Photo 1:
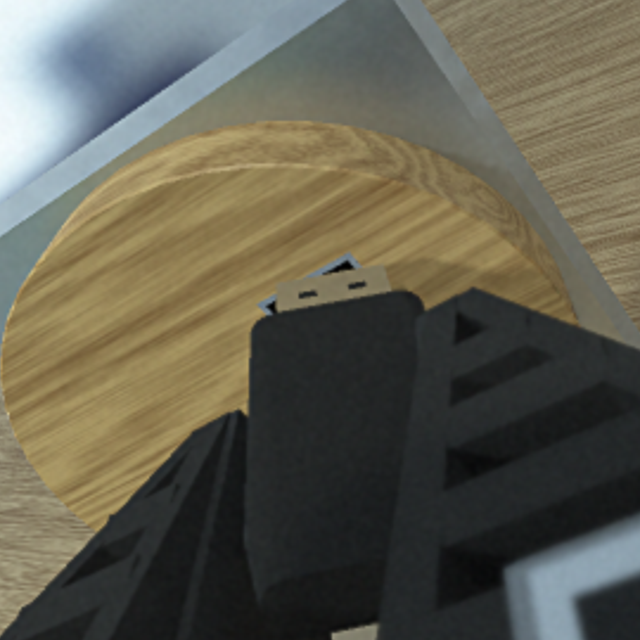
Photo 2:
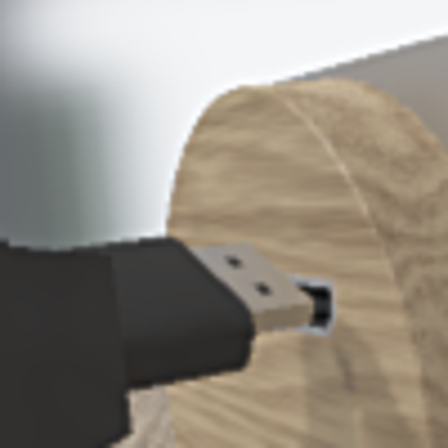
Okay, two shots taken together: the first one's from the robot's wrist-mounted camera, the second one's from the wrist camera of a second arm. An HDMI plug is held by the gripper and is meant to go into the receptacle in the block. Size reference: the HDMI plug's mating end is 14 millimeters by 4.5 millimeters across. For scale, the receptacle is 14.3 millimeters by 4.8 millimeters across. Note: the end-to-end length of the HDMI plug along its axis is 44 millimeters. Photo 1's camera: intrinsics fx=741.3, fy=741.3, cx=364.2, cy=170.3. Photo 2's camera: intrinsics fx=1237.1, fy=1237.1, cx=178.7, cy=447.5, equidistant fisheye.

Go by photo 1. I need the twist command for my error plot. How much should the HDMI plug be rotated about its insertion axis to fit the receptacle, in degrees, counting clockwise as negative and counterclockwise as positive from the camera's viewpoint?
27°
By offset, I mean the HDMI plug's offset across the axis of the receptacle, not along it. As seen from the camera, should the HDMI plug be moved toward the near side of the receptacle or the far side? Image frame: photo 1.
far
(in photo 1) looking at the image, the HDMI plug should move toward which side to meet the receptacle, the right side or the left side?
the left side
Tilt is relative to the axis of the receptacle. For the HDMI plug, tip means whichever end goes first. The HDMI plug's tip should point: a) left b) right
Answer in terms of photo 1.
b
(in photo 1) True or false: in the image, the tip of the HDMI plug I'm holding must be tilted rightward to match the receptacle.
True
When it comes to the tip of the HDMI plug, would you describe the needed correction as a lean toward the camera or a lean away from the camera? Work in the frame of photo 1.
Toward
